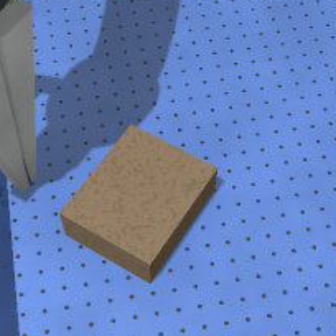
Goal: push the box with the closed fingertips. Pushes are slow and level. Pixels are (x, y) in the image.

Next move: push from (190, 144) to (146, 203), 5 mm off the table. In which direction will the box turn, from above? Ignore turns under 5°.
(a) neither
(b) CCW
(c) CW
a
